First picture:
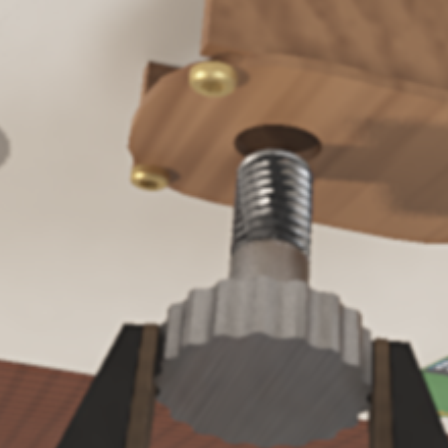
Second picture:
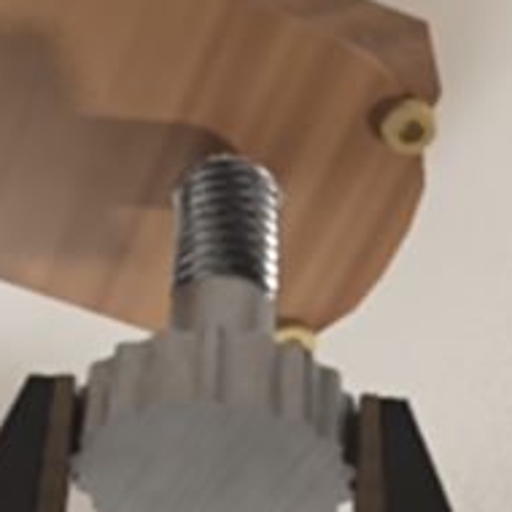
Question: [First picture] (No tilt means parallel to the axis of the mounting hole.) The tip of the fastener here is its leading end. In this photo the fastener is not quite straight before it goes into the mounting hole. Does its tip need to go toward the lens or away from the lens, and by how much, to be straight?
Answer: Toward the lens, 16°
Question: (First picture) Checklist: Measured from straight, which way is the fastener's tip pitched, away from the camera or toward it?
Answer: The tip is pitched 16° away from the camera.
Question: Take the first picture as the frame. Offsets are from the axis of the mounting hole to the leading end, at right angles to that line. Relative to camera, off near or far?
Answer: Far
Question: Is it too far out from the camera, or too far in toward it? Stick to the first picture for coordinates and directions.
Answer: Too far out from the camera, 3.3 mm.
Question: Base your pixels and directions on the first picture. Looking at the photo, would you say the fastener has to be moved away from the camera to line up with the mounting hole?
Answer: No
